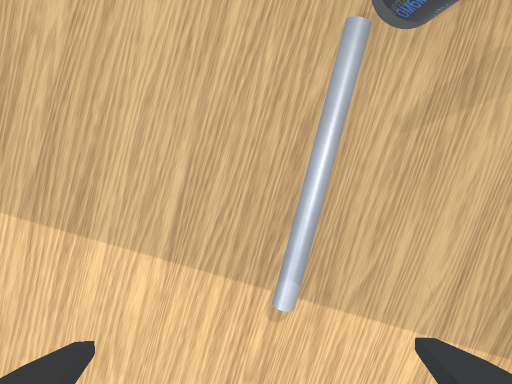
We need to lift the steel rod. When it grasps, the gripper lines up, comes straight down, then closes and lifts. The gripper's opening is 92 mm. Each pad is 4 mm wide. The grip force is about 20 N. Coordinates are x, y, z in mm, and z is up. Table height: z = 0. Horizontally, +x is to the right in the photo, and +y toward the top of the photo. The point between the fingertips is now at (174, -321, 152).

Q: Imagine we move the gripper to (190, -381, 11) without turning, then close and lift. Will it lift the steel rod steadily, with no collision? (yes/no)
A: no
